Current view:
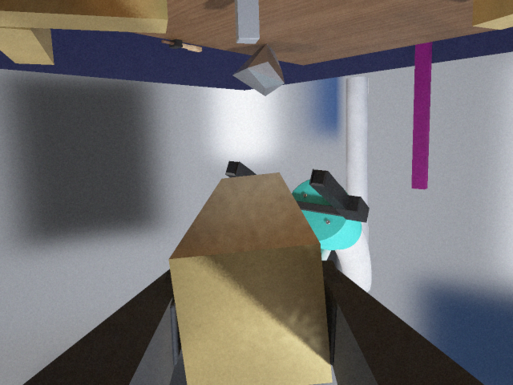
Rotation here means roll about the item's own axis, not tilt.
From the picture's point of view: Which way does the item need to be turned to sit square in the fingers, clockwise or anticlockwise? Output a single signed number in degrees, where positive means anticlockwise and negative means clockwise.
-6

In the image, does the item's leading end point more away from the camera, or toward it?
Away
